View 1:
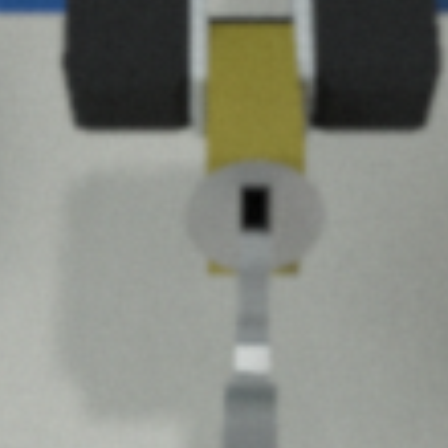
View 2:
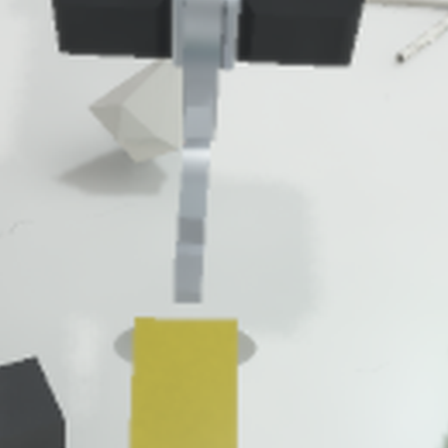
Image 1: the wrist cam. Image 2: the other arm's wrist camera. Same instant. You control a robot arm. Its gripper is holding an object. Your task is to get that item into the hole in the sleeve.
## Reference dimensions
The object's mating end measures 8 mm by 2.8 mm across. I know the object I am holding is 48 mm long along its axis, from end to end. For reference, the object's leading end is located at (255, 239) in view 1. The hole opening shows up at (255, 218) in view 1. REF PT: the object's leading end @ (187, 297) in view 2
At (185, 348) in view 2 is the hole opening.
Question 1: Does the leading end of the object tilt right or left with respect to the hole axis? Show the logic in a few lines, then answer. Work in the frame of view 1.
Leading end at (255, 239)
20 mm back along its center line: (250, 400)
If it were straight, that would be at (260, 393)
The difference has a component of 10.2 px left
At about 11.9 px/mm, that's 10.2 / 11.9 = 0.9 mm
Its rear end leans asin(0.9 / 20) = 3° that way, so its leading end points right
Answer: Right
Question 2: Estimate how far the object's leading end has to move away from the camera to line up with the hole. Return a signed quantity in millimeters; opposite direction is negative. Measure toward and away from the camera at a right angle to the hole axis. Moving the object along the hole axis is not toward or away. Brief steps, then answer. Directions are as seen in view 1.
View 1: leading end at (255, 239), hole at (255, 218)
View 2: leading end at (187, 297), hole at (185, 348)
Let g be the gap along the axis, d the offset away from view 1's camera, and s the offset to the right in view 1
s ≈ 0.0 mm
In view 1 it looks 2.0 mm out along the axis: 0.63 g + 0.78 d = 2.0
In view 2 it looks 5.0 mm out along the axis: 0.93 g - 0.37 d + 0.02 s = 5.0
Solving: g = 4.8 mm, d = -1.3 mm
Answer: +1.3
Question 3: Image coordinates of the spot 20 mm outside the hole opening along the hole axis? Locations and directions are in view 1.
(260, 363)
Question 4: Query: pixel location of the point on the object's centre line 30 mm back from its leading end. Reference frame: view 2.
(203, 56)
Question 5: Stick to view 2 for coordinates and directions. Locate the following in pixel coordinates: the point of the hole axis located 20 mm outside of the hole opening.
(188, 172)
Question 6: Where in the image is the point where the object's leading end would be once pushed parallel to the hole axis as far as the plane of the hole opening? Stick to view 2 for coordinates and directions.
(186, 343)
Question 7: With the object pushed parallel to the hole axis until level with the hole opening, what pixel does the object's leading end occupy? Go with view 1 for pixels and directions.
(254, 207)
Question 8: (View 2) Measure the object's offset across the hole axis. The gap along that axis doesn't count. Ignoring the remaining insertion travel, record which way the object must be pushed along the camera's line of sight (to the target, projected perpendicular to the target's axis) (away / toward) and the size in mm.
Away, 1.4 mm
